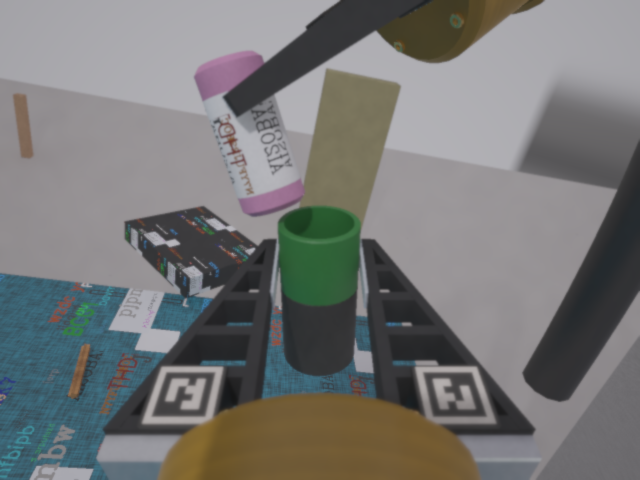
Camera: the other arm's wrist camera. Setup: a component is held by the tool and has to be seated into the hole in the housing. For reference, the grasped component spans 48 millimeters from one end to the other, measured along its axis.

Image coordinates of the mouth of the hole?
[319, 222]
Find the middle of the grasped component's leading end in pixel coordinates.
[275, 207]
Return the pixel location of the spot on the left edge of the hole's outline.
[283, 222]
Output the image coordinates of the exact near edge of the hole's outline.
[321, 239]
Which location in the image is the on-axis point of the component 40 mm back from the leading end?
[235, 88]
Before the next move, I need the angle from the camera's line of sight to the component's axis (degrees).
80.0°
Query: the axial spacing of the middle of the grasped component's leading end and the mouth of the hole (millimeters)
4.0 mm
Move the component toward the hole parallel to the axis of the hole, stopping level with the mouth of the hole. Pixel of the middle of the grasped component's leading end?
[276, 217]
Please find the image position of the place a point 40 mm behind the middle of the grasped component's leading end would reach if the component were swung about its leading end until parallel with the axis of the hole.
[269, 83]
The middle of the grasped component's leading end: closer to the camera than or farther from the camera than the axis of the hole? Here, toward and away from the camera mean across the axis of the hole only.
Farther
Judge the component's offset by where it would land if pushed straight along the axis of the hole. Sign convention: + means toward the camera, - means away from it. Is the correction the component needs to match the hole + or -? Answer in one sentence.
The correction is +.
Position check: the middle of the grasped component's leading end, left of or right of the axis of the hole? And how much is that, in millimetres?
Left, 14.6 mm
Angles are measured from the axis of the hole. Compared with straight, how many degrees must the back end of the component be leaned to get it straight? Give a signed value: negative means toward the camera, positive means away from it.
-13.1°
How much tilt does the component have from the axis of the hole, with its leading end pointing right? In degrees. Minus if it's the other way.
16.3
